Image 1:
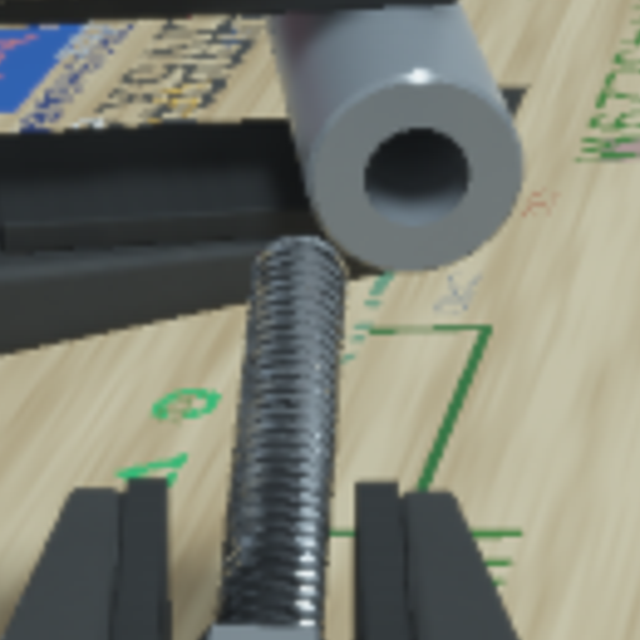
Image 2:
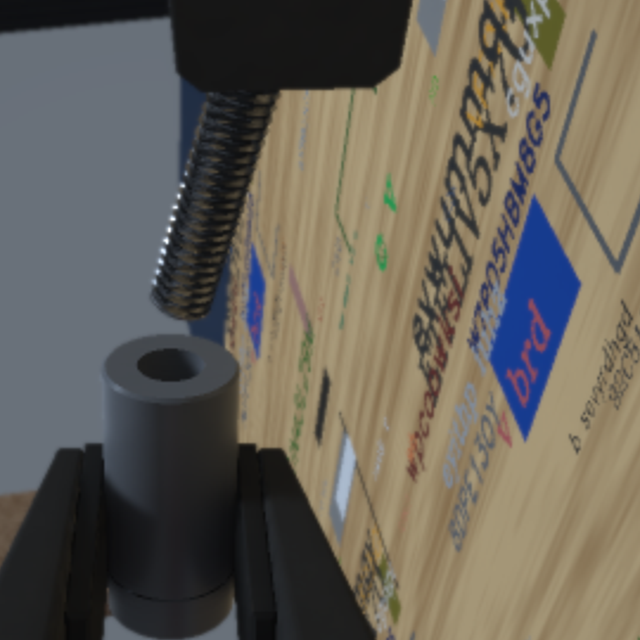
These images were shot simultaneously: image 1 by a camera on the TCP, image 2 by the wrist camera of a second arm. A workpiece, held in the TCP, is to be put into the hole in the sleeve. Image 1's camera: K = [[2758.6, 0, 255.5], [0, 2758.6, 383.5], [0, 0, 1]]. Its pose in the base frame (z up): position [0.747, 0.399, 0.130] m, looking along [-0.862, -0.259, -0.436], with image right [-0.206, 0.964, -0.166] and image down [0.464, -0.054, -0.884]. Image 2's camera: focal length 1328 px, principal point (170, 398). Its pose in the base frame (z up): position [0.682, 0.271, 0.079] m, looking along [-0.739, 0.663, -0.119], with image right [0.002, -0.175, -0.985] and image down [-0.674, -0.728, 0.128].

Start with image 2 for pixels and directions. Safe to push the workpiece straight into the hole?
No. Swing the workpiece's rear end 13.7° left and 9.0° to the far side, pivoting on its tip. Shift the workpiece 0.9 mm left and 8.8 mm to the far side. Then guide it straight in.
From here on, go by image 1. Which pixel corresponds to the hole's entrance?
(416, 177)
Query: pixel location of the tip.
(300, 270)
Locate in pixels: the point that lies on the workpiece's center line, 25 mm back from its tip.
(274, 563)
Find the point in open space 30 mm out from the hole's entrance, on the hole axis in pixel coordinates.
(493, 397)
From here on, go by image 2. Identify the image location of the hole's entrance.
(170, 364)
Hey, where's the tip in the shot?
(179, 302)
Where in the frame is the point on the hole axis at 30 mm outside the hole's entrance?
(170, 76)
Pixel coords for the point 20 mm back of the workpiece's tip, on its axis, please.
(238, 111)
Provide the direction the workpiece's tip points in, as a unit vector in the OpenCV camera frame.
[-0.24, 0.75, 0.62]
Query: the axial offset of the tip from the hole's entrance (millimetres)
11.5 mm
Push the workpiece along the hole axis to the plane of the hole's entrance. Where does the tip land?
(179, 409)
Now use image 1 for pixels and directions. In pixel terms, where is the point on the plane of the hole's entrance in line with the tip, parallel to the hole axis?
(281, 193)
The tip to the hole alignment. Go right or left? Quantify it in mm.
right, 8.7 mm
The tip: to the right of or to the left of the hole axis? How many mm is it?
left, 8.7 mm
